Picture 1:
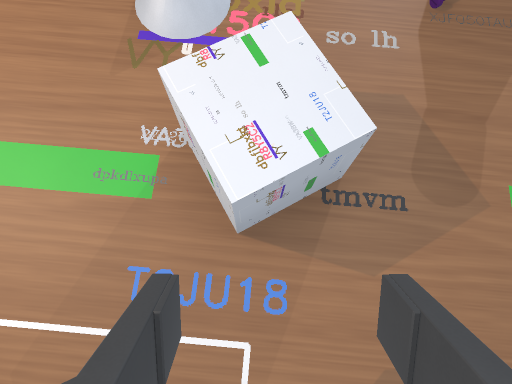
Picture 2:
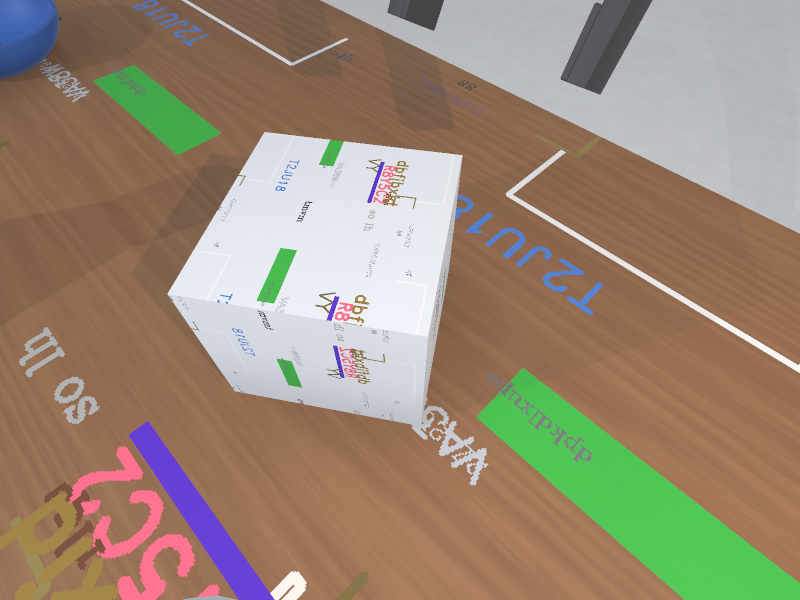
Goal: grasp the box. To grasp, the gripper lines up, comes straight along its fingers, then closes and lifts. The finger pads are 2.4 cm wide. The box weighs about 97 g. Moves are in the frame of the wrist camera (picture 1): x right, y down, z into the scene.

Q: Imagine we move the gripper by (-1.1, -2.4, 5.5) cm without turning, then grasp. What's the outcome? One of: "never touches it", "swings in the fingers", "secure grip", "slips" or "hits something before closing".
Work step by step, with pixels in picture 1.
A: Open fingertips: (183, 222) and (318, 222)
Their height above the table: 3.5 cm
Way in: clear.
The fingers overlap it by 1.7 cm from their tips.
They meet a corner or a slope.
That's too steep for friction to hold.
Answer: slips

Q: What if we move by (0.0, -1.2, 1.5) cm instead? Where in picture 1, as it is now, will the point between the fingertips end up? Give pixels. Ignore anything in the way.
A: (277, 260)

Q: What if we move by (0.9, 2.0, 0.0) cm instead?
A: (306, 363)

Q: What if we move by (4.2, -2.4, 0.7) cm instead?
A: (393, 234)
